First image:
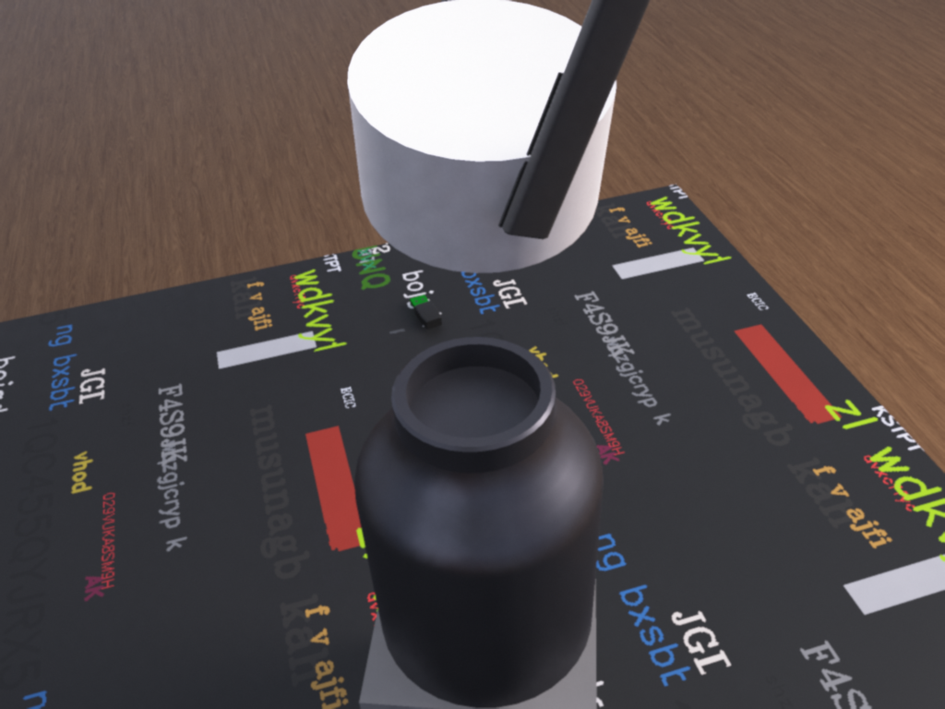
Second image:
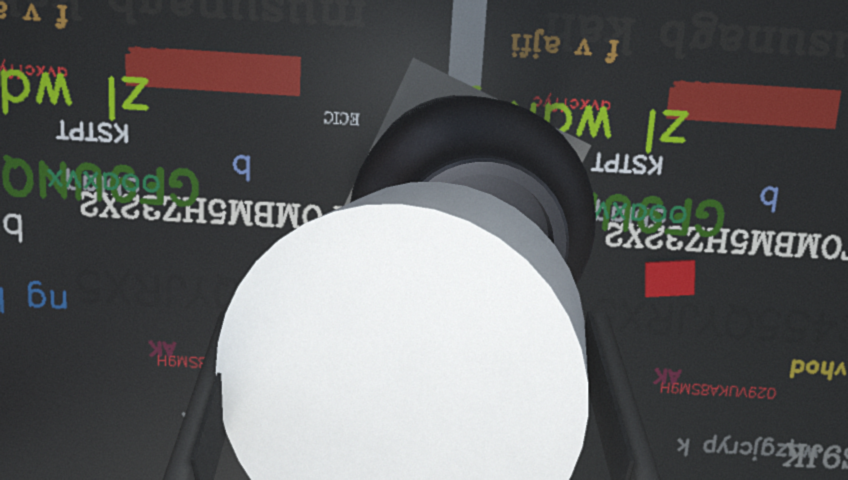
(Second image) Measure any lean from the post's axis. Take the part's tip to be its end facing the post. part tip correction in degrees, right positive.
-11
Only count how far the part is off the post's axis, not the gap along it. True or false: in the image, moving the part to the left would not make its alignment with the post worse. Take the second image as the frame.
False
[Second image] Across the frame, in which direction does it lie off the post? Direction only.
left
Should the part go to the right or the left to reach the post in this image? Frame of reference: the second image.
The right
